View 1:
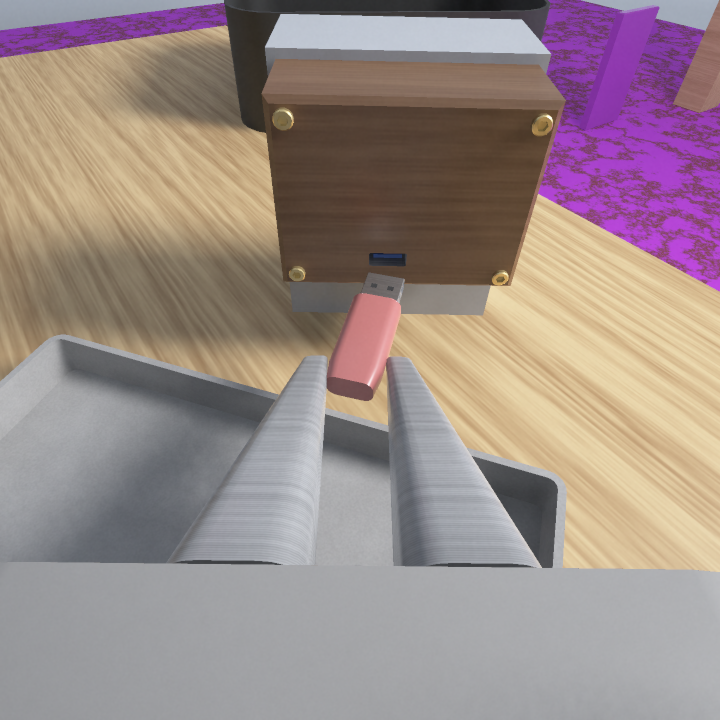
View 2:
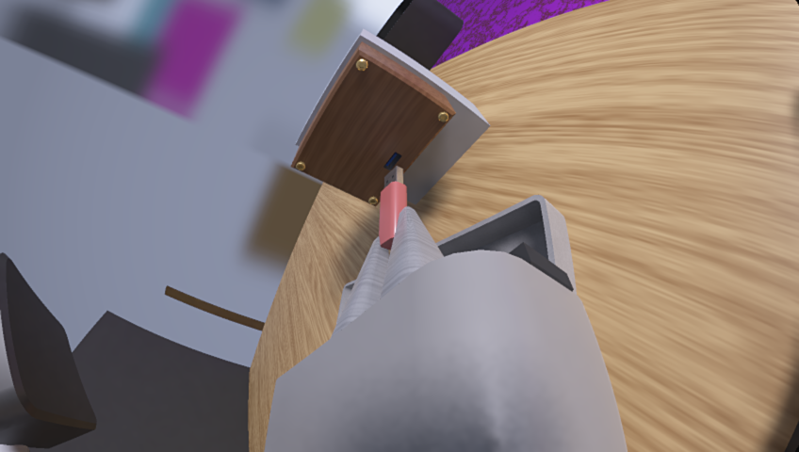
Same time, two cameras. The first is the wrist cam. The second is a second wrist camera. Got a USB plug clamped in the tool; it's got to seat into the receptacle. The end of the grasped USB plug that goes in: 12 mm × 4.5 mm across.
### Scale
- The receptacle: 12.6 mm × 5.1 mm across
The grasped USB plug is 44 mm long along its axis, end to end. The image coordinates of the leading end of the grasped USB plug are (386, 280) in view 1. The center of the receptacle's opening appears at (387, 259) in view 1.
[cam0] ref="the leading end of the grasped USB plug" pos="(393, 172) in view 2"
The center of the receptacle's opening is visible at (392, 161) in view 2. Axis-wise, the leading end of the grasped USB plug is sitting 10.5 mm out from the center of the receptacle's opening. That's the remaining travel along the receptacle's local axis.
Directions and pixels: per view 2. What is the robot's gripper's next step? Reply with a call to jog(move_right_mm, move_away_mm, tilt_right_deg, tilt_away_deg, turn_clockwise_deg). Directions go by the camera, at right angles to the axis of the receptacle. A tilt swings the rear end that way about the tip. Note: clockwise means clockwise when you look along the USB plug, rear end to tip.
jog(0.1, -1.0, 4, -15, 0)
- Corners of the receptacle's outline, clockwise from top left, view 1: (369, 252), (407, 253), (405, 266), (368, 265)
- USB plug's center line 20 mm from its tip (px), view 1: (371, 324)
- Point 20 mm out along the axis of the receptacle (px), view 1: (389, 297)
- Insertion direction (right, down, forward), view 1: [0.01, -0.72, 0.69]
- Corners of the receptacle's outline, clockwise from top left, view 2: (395, 151), (402, 155), (390, 170), (383, 167)
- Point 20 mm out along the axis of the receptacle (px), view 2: (394, 181)
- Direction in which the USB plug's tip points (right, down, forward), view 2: [0.01, -0.86, 0.50]
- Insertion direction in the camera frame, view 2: [-0.05, -0.70, 0.71]
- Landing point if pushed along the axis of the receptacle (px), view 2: (392, 162)
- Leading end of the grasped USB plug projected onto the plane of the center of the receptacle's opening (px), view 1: (385, 261)
